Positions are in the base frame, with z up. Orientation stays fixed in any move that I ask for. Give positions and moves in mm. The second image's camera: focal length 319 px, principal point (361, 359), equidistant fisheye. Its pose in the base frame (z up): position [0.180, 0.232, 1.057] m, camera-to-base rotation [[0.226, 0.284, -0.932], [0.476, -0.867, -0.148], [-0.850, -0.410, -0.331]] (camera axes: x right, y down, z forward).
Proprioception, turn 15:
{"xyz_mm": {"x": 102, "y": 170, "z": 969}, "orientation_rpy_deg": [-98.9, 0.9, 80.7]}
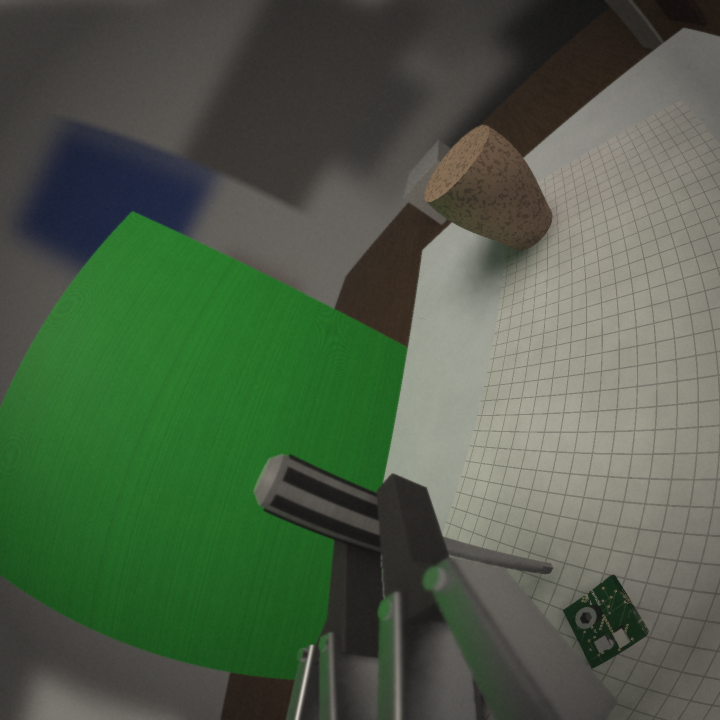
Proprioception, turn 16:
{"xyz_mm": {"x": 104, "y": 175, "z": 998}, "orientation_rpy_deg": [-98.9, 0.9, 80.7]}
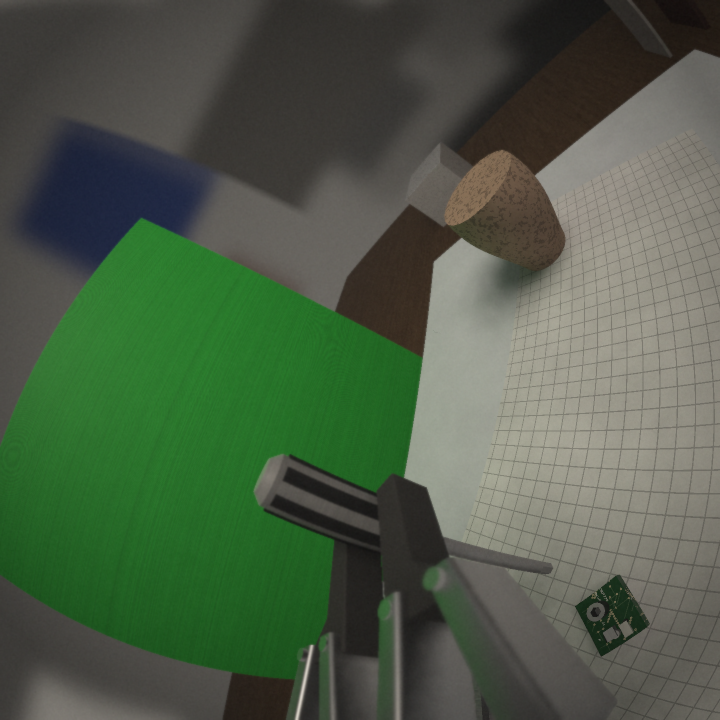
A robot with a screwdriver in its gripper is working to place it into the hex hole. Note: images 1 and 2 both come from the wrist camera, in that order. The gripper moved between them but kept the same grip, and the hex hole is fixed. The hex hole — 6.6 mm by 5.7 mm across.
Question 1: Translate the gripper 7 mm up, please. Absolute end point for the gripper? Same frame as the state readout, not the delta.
{"x": 104, "y": 175, "z": 1005}
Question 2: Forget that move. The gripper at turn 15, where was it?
{"x": 102, "y": 170, "z": 969}
